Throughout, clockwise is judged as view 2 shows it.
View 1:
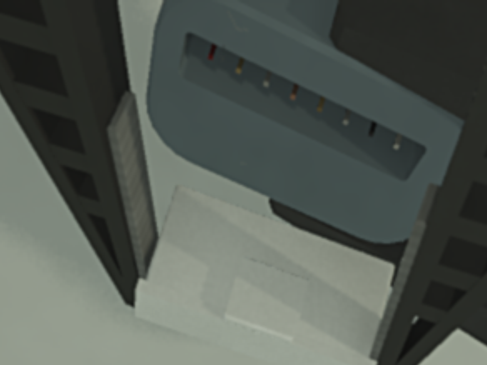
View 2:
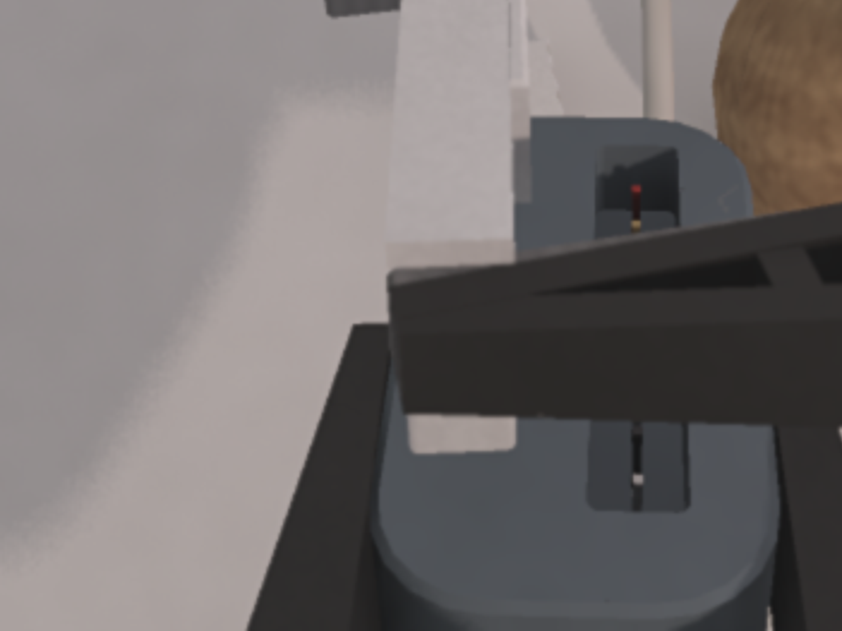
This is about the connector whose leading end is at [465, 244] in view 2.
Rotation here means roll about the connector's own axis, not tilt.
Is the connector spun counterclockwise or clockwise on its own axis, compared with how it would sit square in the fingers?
clockwise
